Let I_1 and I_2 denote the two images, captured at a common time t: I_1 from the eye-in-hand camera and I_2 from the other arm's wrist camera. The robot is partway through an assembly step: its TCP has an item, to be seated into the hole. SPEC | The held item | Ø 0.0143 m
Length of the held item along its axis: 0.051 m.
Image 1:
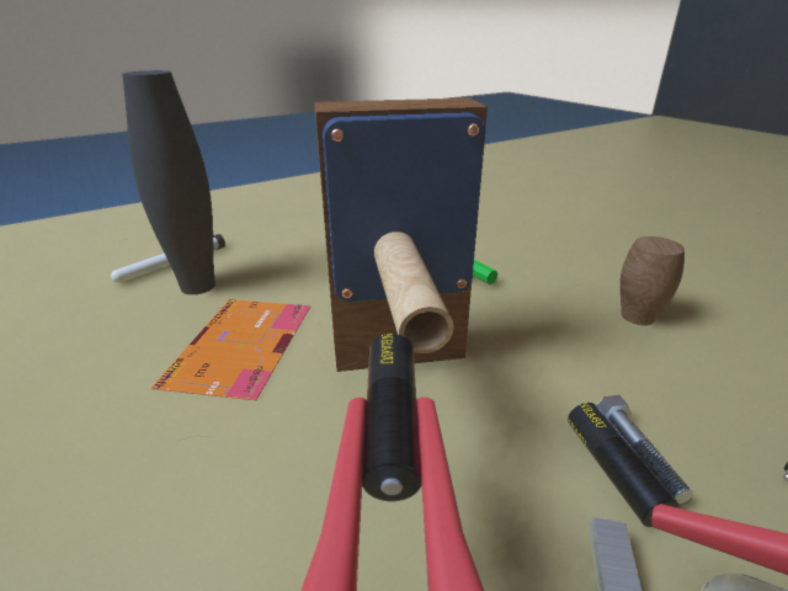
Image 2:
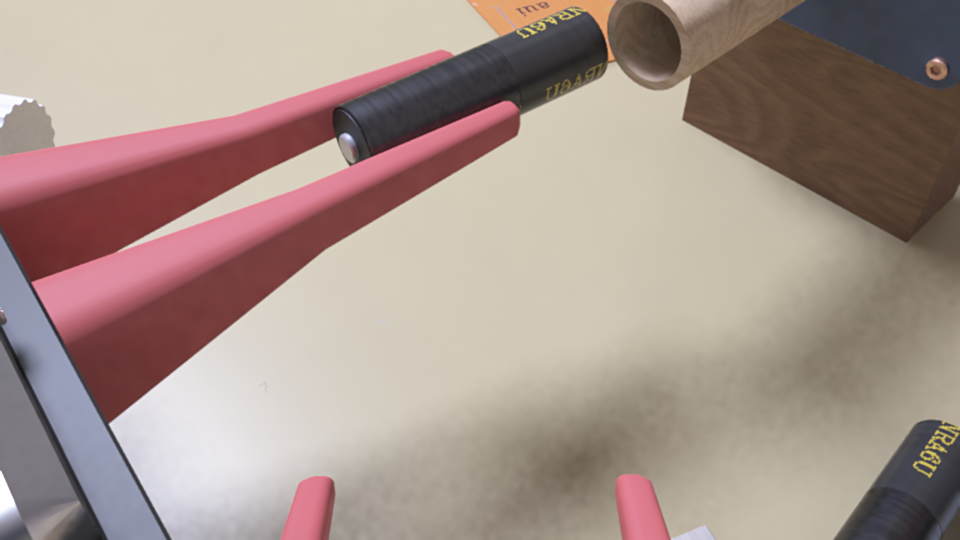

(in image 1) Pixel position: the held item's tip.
(391, 350)

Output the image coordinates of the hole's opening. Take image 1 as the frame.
(426, 330)

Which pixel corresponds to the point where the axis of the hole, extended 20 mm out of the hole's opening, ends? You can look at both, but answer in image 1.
(441, 369)

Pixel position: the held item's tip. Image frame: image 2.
(584, 43)

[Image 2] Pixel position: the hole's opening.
(647, 42)

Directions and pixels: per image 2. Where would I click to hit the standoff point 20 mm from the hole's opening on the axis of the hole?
(572, 87)

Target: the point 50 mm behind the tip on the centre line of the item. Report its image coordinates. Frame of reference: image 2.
(352, 146)

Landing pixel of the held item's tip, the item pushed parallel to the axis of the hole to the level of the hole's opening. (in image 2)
(592, 38)

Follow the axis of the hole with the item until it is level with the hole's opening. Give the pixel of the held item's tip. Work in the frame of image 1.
(390, 346)

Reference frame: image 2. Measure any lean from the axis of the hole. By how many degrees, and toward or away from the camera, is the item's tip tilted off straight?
8 degrees, toward the camera.

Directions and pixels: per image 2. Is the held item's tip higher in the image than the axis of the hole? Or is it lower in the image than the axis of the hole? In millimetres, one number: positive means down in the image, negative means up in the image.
-5.6

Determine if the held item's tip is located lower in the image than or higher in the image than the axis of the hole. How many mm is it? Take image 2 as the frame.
higher, 5.6 mm

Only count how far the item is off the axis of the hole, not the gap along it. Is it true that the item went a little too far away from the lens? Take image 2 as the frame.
Yes

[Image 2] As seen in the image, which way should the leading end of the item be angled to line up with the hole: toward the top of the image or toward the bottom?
top

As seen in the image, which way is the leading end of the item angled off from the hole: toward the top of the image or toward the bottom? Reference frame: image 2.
bottom

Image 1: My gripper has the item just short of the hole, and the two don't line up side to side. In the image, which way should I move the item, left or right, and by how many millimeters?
Right, 12.8 mm

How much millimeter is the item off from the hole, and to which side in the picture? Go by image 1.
12.8 mm to the left
